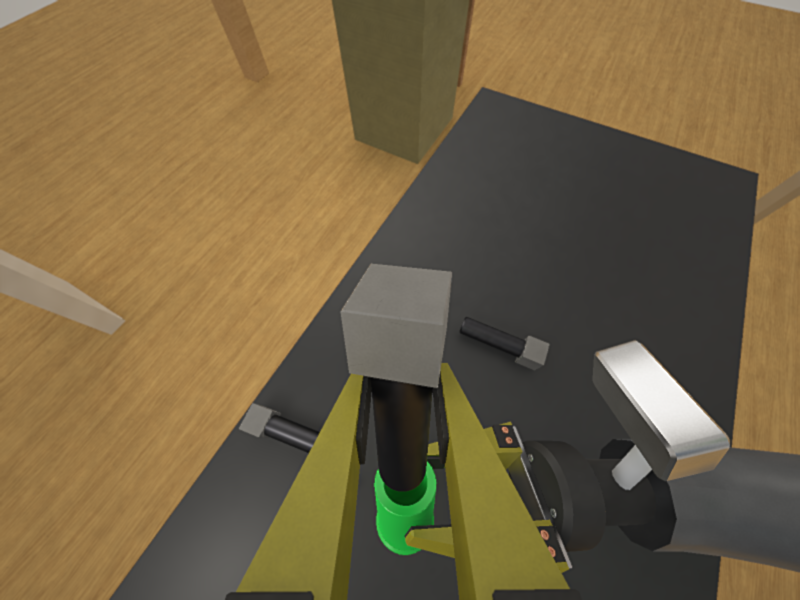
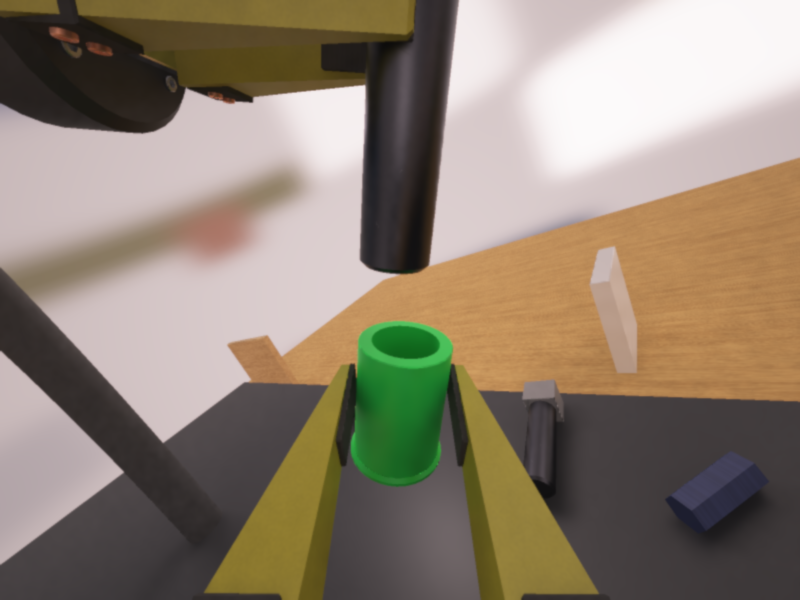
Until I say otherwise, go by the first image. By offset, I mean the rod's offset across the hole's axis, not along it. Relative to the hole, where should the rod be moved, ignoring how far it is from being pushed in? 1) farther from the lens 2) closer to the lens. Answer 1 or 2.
1

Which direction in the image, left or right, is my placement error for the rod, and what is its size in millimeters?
Left, 1.6 mm

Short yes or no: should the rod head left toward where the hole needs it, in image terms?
No

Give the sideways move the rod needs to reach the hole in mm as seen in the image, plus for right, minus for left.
+1.6 mm
